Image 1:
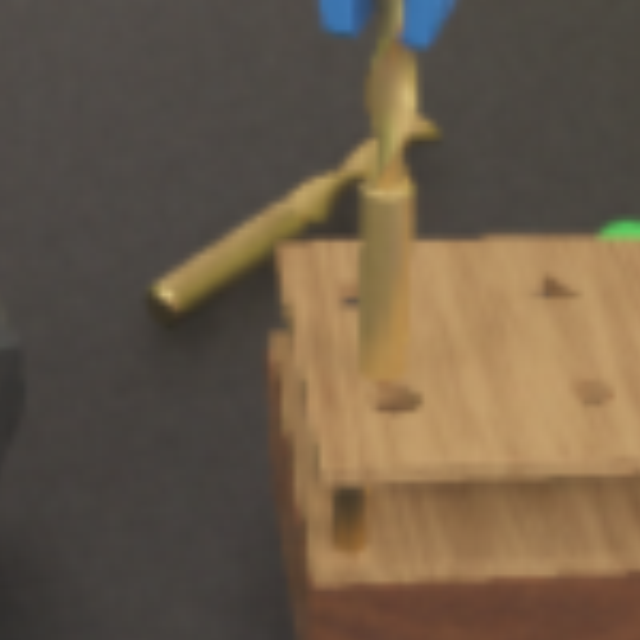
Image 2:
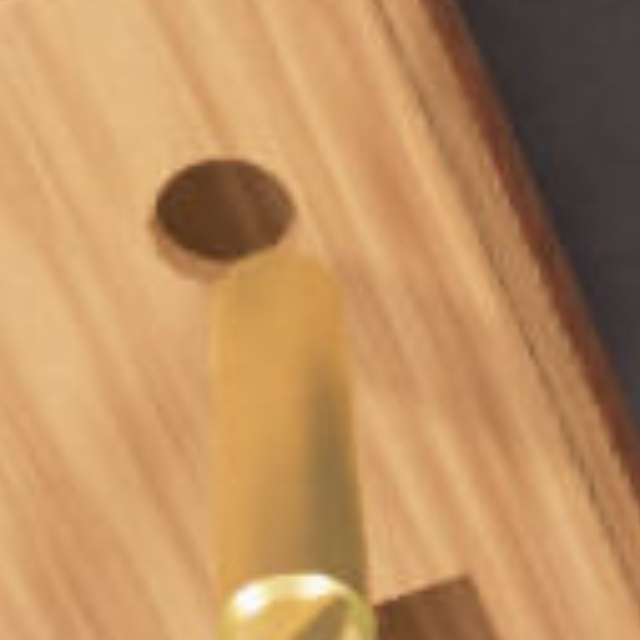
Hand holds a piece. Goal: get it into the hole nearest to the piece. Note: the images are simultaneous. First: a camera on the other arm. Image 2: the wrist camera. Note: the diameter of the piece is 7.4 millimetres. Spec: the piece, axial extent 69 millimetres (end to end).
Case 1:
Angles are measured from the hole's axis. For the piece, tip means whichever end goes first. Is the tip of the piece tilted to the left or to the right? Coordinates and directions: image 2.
The tip is tilted to the left.
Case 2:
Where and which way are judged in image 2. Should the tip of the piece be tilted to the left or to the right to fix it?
The tip should be tilted to the right.
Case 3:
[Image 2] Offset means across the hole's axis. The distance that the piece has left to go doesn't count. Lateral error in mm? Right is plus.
3.1 mm
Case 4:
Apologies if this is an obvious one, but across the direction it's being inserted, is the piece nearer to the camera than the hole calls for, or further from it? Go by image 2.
further
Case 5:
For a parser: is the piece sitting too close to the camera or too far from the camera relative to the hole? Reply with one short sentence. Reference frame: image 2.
It is too far from the camera.
